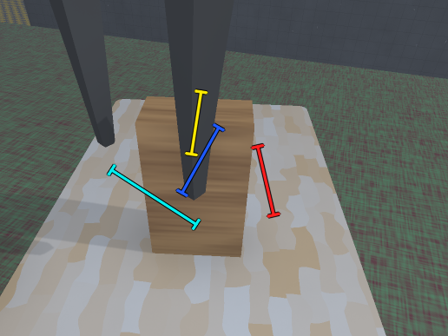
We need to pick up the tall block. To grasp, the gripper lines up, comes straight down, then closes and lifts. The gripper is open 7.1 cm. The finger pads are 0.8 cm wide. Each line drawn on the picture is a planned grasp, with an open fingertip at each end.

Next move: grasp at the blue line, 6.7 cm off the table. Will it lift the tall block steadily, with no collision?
Yes.
